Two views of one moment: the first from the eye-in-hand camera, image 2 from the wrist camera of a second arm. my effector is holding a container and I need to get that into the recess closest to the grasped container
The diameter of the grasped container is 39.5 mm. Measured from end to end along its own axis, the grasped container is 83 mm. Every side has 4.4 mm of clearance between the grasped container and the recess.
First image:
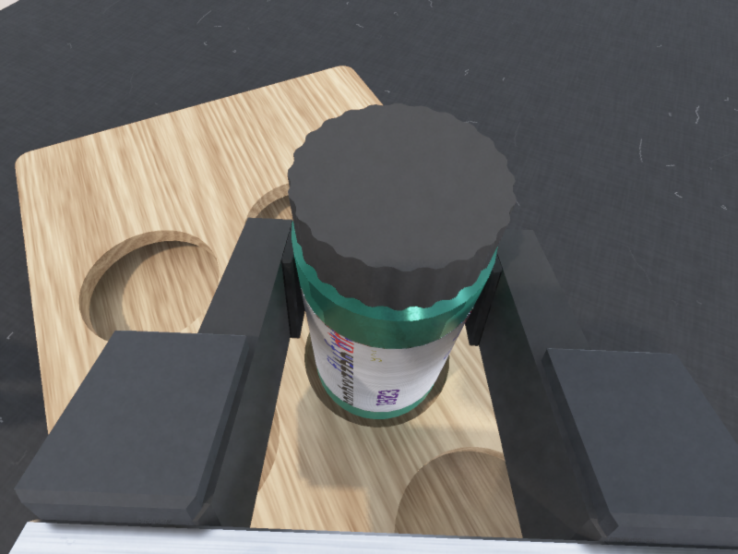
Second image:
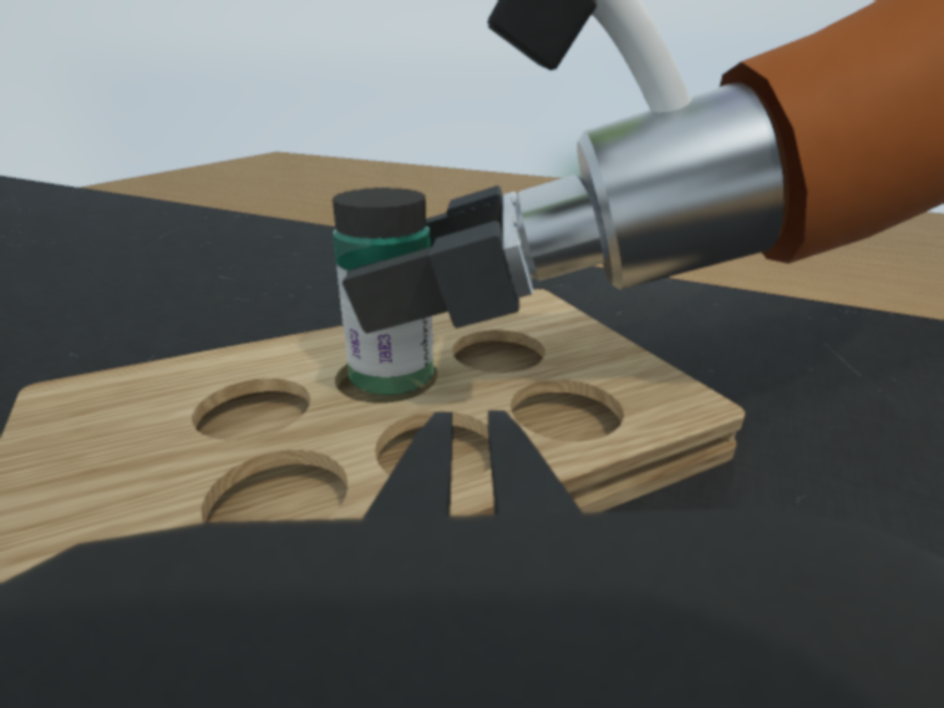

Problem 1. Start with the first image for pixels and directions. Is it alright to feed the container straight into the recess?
Yes. It's lined up and straight, so slide it straight in.
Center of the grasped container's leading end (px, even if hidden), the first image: (377, 359)
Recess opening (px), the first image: (377, 352)
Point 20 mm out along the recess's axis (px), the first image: (380, 326)
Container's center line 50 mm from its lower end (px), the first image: (387, 280)
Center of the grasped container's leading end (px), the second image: (392, 375)
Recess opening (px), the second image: (386, 375)
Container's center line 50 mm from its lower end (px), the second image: (384, 274)
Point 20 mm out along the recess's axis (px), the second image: (383, 337)
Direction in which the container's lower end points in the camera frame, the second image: [0.00, 0.89, 0.46]
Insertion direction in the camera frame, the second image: [0.00, 0.88, 0.47]
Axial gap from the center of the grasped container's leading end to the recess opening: 0.2 mm
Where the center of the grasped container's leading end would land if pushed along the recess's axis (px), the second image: (392, 375)
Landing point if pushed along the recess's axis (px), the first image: (377, 359)
